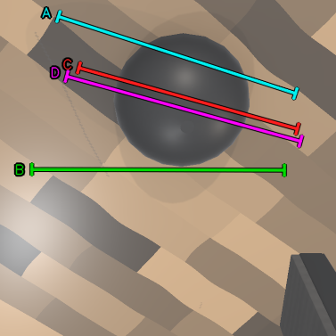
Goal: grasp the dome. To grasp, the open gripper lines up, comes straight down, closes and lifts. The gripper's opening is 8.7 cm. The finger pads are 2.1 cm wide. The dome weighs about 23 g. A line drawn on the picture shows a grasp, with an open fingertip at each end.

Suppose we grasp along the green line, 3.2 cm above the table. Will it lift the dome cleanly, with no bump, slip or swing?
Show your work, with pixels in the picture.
Open fingertips: (31, 169) and (284, 170)
Way in: clear.
Between the pads: nothing. They close 0.6 cm short of it.
Answer: No.
